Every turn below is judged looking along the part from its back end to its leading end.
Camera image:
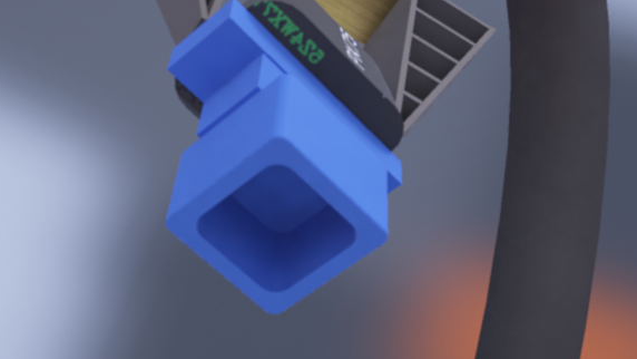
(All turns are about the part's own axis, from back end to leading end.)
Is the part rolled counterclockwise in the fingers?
Yes
